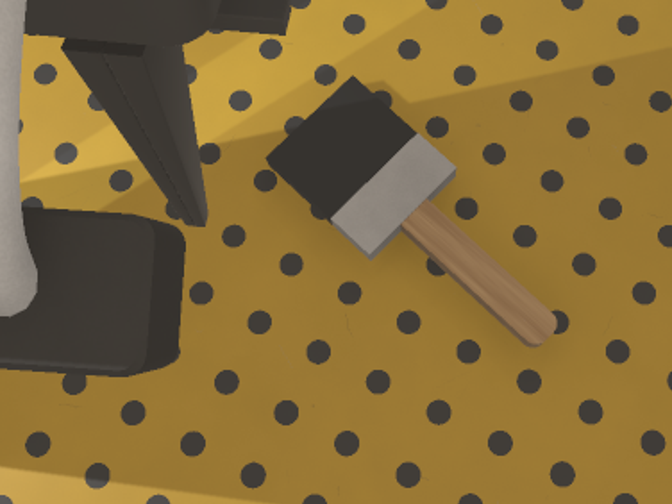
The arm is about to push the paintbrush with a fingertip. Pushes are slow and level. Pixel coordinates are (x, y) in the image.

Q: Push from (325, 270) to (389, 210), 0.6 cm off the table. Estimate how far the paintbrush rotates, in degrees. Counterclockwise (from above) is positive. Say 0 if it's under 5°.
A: 0
